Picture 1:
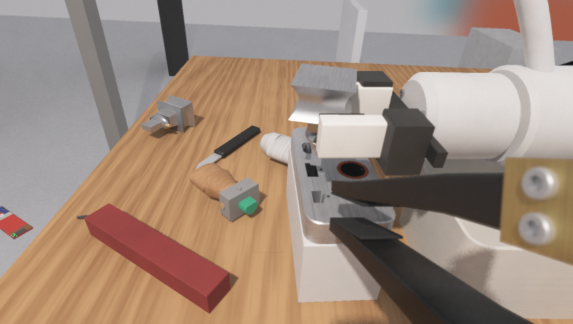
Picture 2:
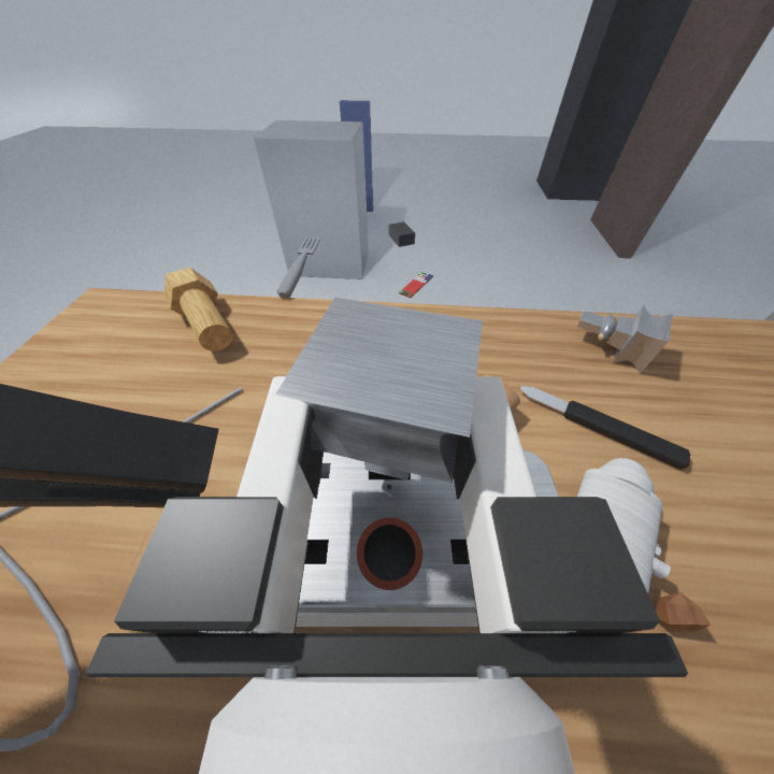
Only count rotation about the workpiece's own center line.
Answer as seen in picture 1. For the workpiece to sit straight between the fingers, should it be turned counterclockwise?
yes
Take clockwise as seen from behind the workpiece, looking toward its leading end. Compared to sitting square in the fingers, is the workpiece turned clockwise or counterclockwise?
clockwise
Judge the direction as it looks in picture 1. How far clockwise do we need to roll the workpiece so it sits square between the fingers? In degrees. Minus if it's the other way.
-15
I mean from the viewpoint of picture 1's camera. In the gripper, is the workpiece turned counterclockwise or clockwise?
clockwise
